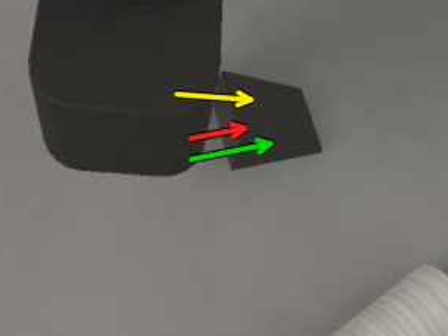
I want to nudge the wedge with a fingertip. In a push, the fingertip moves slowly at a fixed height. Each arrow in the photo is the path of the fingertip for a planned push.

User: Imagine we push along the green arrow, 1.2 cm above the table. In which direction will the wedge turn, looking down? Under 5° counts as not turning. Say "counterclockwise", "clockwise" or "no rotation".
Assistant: counterclockwise
